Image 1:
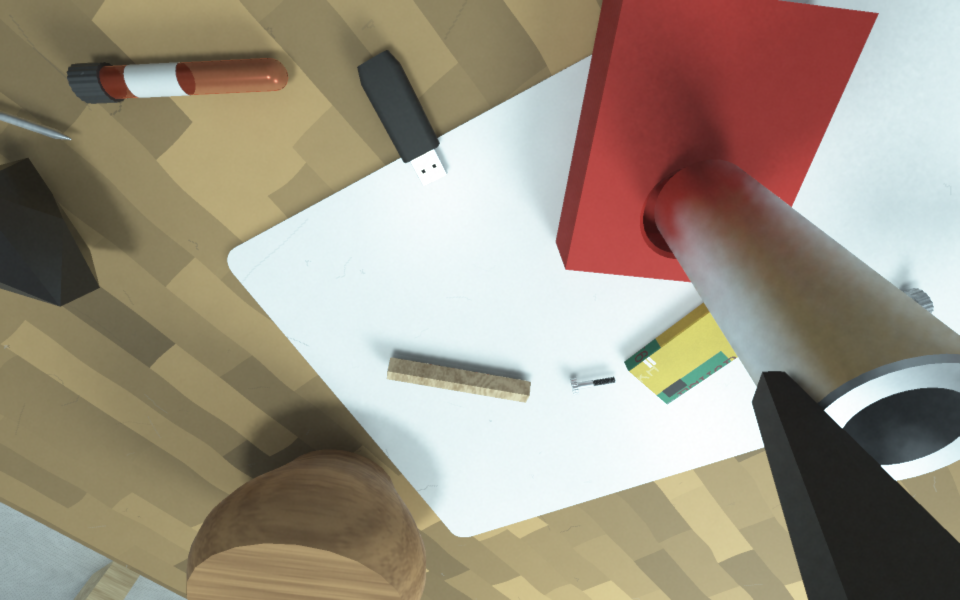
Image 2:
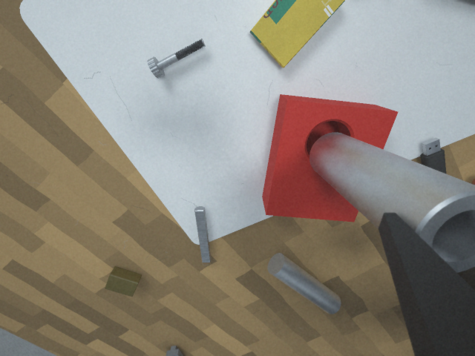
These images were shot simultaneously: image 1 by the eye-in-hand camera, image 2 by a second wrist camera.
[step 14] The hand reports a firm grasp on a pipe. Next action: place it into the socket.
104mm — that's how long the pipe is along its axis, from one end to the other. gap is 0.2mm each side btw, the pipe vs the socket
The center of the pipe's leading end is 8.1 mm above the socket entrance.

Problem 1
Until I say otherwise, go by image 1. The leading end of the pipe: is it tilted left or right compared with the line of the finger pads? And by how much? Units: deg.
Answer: Right, 3 deg
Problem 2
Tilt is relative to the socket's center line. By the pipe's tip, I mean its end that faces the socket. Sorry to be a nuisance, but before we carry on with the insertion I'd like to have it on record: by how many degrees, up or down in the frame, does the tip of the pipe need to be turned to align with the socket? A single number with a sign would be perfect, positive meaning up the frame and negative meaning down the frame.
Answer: -5°
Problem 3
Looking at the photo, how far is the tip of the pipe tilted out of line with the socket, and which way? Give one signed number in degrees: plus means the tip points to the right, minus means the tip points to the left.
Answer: 3°
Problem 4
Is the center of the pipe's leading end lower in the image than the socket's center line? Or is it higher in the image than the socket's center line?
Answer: Higher
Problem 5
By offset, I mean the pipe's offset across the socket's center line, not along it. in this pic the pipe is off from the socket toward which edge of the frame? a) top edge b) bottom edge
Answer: a
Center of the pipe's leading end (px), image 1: (701, 205)
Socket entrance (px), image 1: (688, 214)
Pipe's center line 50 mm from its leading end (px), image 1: (764, 274)
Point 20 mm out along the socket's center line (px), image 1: (711, 232)
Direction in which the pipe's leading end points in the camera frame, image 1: [0.05, -0.57, 0.82]
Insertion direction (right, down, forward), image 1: [0.01, -0.49, 0.87]
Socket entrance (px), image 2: (329, 143)
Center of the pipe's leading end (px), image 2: (331, 154)
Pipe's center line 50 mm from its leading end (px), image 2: (370, 178)
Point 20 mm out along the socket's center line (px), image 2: (339, 152)
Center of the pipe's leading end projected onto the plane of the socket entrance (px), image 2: (327, 151)
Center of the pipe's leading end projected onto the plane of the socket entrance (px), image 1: (693, 199)
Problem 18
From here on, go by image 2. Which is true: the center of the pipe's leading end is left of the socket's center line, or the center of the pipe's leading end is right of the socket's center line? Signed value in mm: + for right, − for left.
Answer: -0.3
